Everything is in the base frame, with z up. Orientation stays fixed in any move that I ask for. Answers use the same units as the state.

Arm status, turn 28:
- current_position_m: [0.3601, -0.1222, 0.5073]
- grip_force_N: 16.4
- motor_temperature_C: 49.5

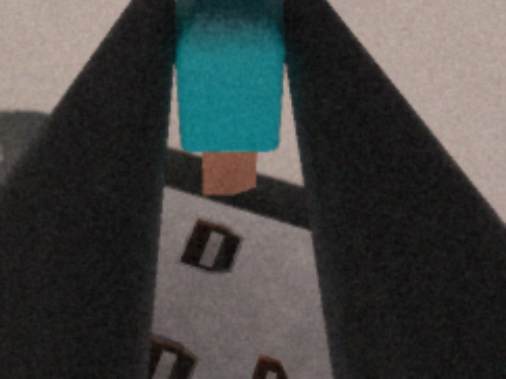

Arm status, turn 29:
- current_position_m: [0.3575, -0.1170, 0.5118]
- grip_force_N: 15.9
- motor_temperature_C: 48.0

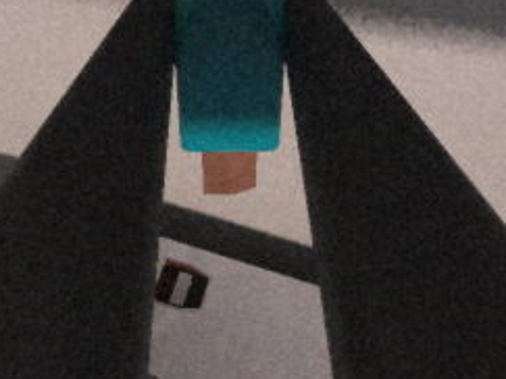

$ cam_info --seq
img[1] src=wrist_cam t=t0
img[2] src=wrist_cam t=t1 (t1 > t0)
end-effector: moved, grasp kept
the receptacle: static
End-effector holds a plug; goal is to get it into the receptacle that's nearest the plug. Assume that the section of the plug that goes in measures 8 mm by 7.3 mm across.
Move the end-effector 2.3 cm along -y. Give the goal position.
[0.3575, -0.1400, 0.5118]
